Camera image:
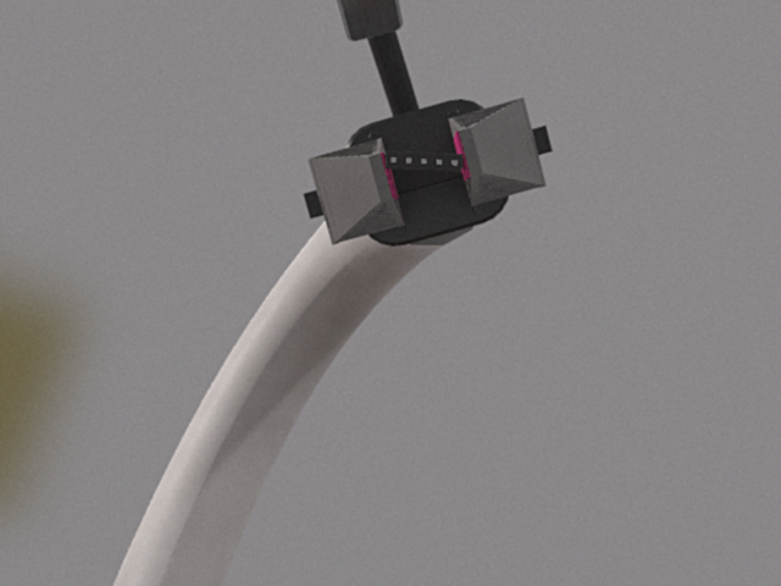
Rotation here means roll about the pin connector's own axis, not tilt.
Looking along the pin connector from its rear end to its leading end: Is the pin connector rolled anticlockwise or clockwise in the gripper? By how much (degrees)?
Anticlockwise, 18.2 deg
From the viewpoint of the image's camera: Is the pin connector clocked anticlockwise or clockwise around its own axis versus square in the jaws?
Clockwise
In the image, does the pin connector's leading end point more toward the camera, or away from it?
Toward
